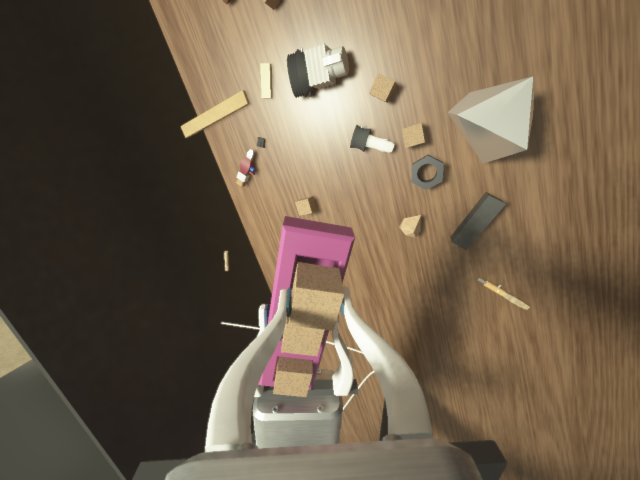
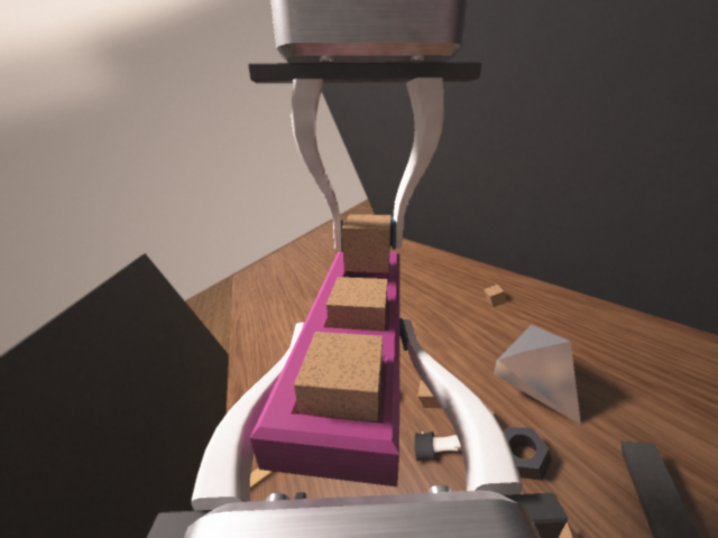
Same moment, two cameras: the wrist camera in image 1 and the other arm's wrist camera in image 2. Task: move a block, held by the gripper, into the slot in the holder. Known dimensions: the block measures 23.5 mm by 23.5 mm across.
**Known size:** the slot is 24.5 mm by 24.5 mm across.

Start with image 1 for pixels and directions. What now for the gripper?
It's lined up and straight, so slide it straight in.
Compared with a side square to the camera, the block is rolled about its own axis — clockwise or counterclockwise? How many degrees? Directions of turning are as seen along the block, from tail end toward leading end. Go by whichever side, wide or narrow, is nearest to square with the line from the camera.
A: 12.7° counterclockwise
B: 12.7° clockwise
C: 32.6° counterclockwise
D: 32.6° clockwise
B
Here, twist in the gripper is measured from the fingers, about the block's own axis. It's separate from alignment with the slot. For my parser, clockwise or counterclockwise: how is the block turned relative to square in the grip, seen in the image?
clockwise
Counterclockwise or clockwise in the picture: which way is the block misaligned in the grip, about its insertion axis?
clockwise
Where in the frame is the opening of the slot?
(314, 277)
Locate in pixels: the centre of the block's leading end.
(314, 282)
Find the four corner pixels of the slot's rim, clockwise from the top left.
(297, 256), (339, 262), (330, 296), (290, 291)
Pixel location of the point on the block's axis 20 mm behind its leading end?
(315, 304)
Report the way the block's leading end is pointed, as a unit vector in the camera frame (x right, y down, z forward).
[-0.04, -0.42, 0.90]
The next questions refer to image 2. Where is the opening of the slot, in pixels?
(368, 270)
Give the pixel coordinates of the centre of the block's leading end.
(368, 262)
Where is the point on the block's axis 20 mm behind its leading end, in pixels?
(368, 228)
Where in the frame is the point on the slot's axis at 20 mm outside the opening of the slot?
(368, 236)
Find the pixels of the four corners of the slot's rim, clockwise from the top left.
(350, 260), (390, 261), (389, 281), (343, 279)
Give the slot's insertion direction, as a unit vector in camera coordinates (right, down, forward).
[0.02, 0.90, 0.45]
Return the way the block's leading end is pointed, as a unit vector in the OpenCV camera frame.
[0.02, 0.89, 0.45]
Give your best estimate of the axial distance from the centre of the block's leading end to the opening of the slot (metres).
0.0048 m
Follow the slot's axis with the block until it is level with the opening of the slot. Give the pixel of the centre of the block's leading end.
(368, 270)
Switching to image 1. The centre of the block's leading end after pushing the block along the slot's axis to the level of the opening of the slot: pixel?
(314, 277)
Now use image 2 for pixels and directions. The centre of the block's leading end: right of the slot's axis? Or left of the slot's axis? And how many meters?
0.0000 m
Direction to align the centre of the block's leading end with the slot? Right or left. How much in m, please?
0.0000 m
